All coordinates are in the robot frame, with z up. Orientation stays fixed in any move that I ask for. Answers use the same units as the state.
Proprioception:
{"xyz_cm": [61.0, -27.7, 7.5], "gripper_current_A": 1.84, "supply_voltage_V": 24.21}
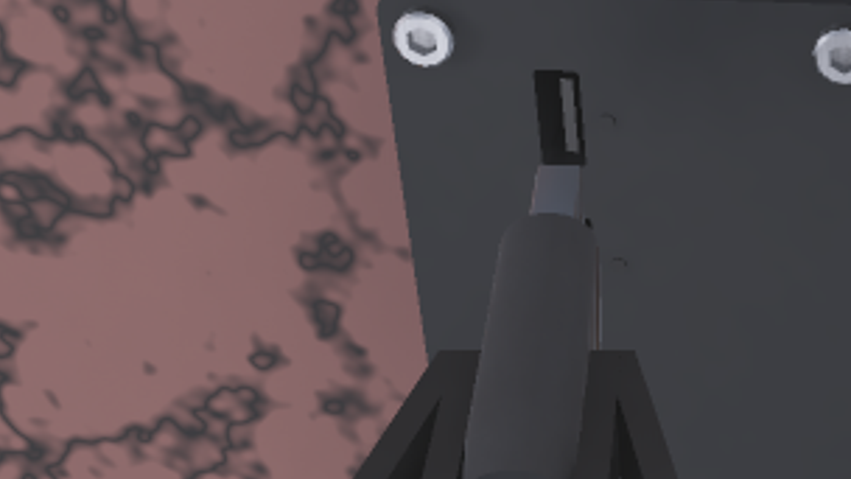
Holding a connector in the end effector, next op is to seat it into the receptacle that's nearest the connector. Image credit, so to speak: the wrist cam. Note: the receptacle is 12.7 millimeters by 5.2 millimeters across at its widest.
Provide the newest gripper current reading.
1.84 A
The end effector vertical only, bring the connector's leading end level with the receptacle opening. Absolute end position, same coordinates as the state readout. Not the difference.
[61.0, -27.7, 5.4]
